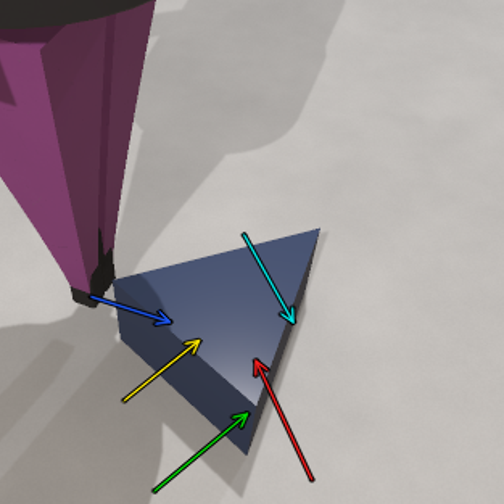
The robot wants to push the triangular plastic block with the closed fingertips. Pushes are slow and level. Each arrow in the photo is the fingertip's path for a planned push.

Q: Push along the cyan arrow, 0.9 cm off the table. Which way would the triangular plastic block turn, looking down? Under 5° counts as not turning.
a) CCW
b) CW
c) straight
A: b
